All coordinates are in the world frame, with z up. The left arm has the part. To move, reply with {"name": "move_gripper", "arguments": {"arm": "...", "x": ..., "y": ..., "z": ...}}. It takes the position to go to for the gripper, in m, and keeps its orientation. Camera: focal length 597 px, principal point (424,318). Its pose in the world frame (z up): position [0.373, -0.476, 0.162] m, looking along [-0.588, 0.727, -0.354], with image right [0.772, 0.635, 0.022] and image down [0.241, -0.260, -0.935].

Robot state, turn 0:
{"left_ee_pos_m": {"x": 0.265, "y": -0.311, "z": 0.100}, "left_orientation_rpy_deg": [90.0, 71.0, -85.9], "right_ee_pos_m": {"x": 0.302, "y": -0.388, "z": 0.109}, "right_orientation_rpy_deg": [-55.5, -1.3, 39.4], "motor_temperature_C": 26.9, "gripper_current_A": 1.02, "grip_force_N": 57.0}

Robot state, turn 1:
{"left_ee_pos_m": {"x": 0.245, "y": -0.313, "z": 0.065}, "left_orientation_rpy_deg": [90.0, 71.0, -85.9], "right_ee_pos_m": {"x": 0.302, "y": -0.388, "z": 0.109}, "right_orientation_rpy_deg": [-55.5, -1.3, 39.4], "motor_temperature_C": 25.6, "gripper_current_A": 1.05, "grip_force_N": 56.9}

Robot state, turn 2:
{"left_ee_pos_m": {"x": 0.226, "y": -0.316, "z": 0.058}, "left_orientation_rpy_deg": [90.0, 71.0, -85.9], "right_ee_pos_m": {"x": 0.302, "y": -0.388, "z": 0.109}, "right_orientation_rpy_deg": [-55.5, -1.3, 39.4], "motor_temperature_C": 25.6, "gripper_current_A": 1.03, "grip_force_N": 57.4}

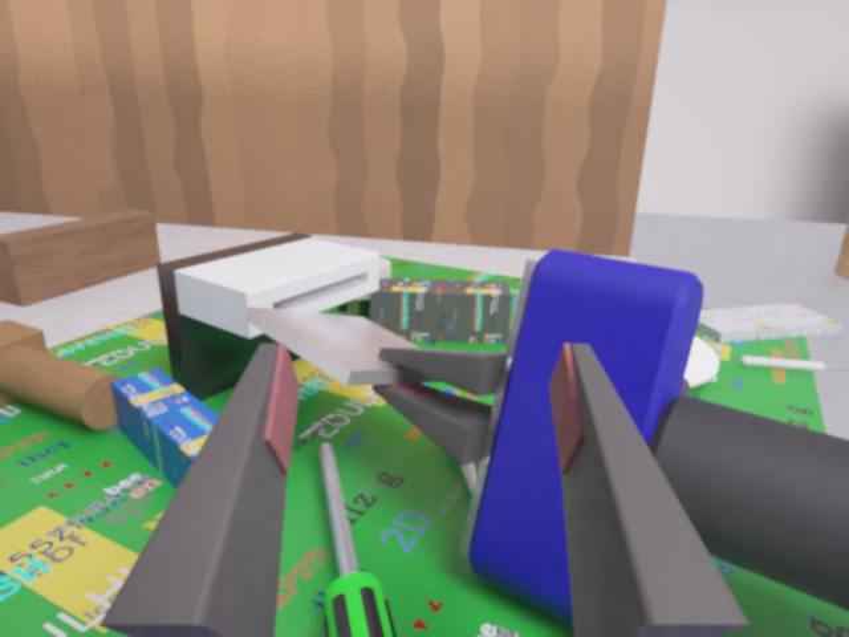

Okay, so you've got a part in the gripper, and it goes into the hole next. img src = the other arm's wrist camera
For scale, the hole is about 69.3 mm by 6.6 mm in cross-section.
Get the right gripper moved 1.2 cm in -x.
{"name": "move_gripper", "arguments": {"arm": "right", "x": 0.290, "y": -0.388, "z": 0.109}}

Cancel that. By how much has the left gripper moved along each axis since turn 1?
{"x": -0.019, "y": -0.003, "z": -0.007}

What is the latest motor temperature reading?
25.6 C
